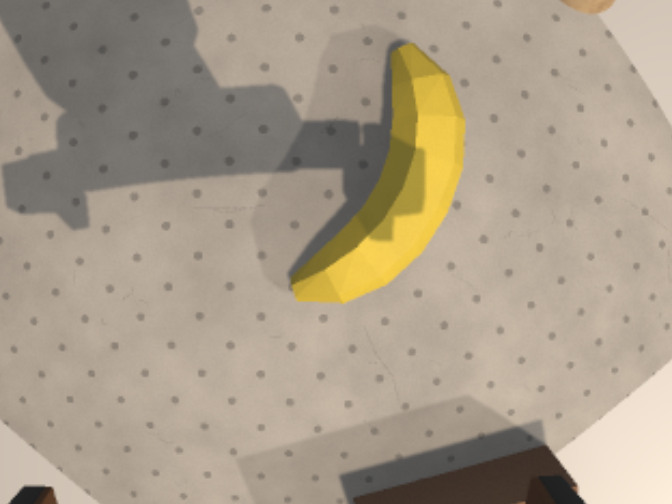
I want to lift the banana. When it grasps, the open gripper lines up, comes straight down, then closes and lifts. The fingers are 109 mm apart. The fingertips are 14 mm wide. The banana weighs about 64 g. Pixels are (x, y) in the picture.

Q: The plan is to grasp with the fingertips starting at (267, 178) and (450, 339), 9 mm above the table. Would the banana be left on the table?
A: No.
